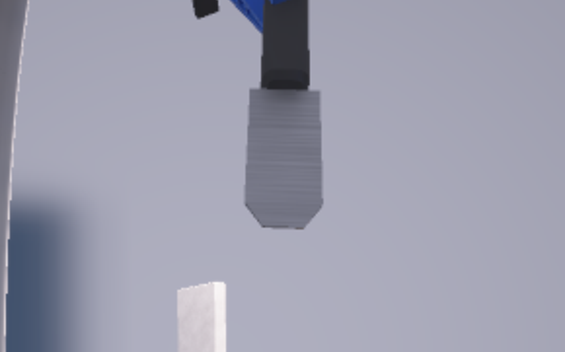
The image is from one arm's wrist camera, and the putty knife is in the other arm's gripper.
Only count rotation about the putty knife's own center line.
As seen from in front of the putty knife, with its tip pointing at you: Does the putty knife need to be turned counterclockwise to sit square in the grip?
yes

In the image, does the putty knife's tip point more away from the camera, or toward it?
toward

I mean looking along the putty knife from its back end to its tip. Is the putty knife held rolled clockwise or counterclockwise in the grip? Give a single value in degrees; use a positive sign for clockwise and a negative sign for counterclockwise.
-9

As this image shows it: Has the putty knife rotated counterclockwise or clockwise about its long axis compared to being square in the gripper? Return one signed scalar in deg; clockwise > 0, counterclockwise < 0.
9
